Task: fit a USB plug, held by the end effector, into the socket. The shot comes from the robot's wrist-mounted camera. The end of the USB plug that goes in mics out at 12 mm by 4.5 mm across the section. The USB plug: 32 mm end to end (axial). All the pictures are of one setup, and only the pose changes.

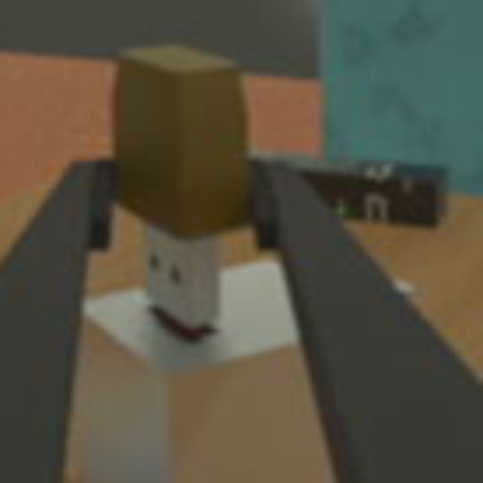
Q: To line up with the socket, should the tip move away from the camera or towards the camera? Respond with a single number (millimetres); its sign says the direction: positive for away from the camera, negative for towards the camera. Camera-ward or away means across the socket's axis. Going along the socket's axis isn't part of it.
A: -0.1

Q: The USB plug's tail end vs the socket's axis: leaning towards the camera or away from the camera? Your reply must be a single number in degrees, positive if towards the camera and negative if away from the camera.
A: 0

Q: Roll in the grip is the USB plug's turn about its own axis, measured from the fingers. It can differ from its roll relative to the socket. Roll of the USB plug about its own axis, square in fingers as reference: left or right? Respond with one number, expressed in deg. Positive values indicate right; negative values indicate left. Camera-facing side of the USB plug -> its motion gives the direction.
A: 29

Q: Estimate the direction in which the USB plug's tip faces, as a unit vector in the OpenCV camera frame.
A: [0.02, 0.99, 0.14]

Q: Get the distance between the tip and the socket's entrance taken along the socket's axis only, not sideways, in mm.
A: 1.5

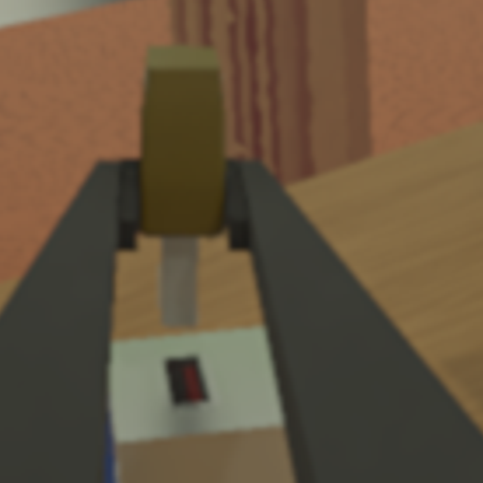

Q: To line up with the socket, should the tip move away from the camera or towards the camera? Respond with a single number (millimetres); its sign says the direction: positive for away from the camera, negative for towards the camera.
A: -3.5

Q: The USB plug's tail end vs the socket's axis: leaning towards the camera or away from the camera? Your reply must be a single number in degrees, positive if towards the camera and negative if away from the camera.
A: -4

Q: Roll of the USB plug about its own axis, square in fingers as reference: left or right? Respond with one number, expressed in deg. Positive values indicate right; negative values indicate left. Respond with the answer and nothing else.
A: 0

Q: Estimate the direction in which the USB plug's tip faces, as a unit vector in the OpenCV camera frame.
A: [-0.01, 0.99, 0.13]

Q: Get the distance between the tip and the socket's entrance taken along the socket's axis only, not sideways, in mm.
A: 7.9

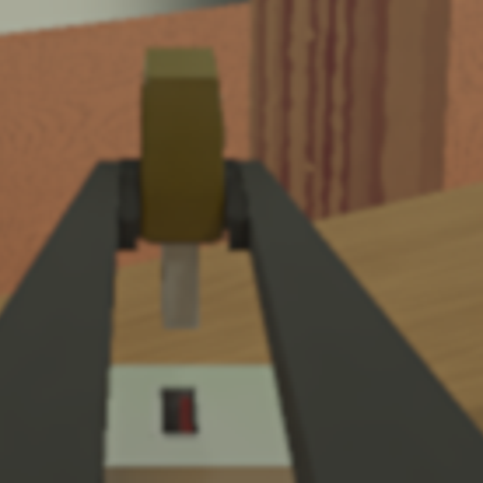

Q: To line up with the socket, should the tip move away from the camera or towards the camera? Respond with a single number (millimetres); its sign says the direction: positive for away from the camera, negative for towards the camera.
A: 0.0

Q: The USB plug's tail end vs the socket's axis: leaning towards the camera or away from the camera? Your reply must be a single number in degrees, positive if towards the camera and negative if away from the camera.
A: 0

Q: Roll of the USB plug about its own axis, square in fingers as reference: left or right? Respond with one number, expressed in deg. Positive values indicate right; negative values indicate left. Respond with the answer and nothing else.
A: 0

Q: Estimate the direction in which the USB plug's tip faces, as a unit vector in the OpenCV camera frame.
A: [0.00, 0.98, 0.18]

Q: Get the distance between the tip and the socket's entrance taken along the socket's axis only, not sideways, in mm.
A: 14.0

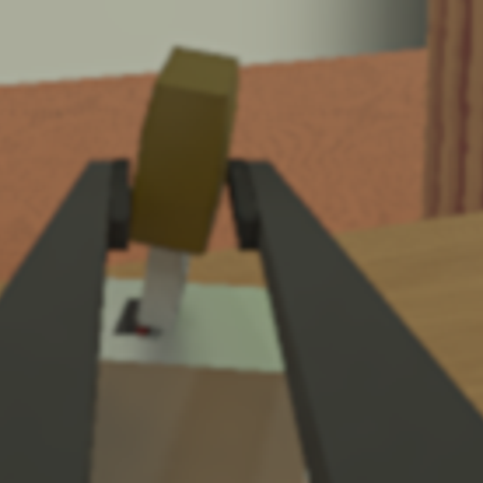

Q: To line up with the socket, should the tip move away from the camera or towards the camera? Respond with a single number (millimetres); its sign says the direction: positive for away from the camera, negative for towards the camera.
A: -1.2

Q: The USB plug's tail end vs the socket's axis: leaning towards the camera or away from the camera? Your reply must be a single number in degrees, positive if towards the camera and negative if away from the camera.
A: 7

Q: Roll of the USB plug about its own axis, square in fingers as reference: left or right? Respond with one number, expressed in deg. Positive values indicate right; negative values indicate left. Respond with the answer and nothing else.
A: -10

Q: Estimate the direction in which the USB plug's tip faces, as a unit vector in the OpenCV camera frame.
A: [-0.13, 0.96, 0.26]

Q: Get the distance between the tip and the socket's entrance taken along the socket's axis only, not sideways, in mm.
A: 1.0

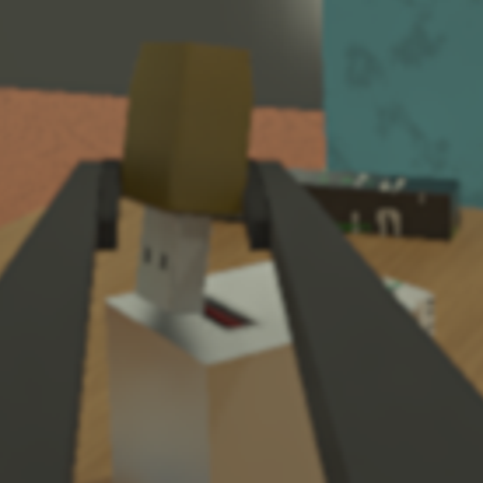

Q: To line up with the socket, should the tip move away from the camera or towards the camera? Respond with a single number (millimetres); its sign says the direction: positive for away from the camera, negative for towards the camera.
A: 1.7

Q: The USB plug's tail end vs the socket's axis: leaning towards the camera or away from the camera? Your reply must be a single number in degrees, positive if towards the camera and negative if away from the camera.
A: -11

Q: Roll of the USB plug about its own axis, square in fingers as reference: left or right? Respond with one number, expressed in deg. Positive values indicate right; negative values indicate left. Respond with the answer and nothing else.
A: 21

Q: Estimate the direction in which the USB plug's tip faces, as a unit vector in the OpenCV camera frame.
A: [-0.11, 0.99, -0.08]

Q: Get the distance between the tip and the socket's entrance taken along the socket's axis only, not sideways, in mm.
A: 1.8

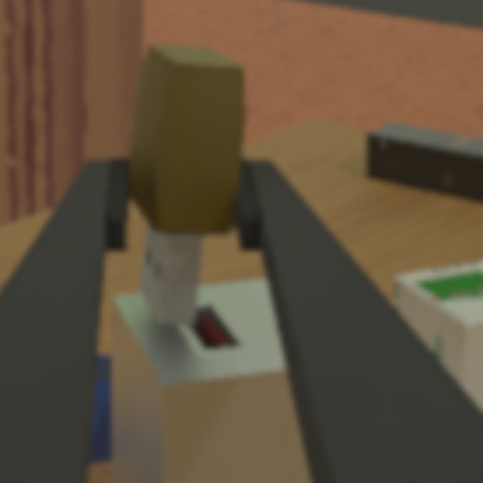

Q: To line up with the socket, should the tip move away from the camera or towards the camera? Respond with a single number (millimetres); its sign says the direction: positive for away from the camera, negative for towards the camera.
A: -1.6

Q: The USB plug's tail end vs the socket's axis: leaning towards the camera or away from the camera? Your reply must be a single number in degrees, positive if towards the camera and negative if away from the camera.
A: -6

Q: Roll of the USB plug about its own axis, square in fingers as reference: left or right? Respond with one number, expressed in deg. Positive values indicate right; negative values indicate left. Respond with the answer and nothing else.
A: 12

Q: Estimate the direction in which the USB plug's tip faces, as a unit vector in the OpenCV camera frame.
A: [-0.11, 0.99, 0.08]

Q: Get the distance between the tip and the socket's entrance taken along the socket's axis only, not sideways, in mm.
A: 1.7

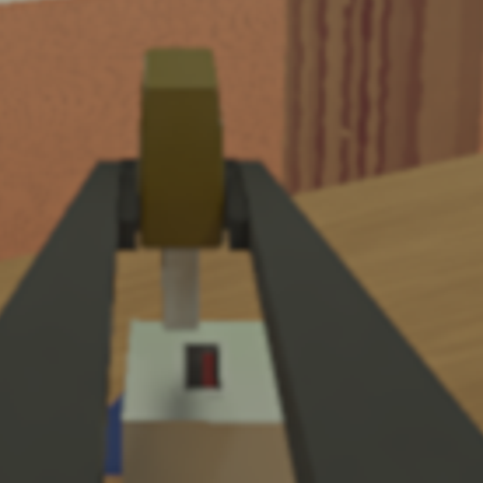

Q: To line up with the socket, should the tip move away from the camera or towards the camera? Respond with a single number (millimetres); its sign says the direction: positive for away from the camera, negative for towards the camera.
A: -2.4

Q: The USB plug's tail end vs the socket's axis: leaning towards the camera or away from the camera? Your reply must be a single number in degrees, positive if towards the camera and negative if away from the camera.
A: 2

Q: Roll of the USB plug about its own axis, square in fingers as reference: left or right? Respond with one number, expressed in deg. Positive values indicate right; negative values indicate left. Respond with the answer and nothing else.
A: 0

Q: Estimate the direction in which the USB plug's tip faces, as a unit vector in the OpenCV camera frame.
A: [0.00, 0.97, 0.25]

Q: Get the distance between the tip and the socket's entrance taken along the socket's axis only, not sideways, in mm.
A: 6.9
